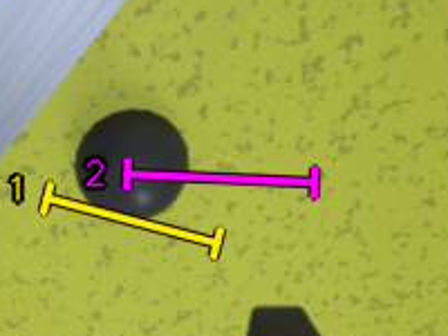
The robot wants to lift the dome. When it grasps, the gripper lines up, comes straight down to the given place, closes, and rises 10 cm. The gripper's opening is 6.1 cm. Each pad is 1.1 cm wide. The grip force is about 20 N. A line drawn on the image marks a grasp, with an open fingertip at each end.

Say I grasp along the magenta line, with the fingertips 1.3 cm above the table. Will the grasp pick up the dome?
No.
